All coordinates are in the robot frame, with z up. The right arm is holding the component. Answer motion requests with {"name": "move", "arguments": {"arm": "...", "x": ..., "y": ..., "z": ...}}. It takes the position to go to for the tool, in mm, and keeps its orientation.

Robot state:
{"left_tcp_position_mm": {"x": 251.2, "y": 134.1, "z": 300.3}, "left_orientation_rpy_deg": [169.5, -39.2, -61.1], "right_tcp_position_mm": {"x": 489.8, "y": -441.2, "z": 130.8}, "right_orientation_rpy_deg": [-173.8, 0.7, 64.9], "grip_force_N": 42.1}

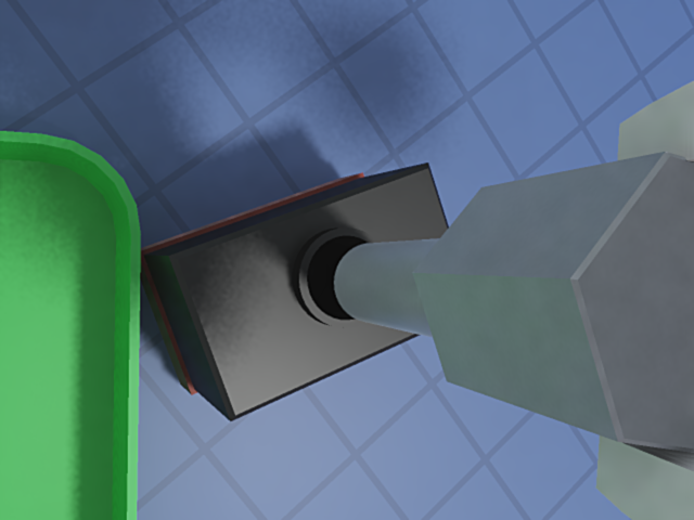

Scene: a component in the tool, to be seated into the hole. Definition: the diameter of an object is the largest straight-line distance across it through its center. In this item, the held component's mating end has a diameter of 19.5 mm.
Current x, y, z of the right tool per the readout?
{"x": 489.8, "y": -441.2, "z": 130.8}
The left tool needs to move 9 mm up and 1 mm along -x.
{"name": "move", "arguments": {"arm": "left", "x": 250.2, "y": 134.1, "z": 309.3}}
